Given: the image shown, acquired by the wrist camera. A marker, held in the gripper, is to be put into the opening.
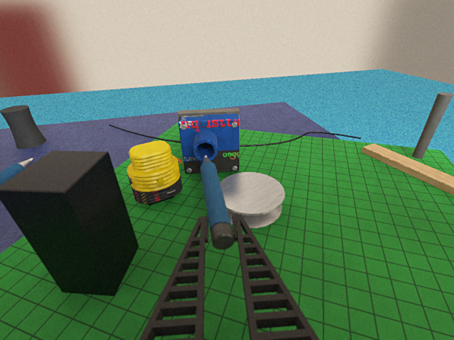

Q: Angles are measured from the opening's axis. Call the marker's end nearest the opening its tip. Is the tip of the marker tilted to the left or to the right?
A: The tip is tilted to the left.
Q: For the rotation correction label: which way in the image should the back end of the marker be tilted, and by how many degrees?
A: Left, 7°
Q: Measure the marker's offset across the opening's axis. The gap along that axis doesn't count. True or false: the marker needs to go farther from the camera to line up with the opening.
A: False
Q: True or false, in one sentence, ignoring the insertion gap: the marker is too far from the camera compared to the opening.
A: True, it is too far from the camera.
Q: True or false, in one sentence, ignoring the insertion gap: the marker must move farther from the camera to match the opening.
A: False, it must not move farther from the camera.
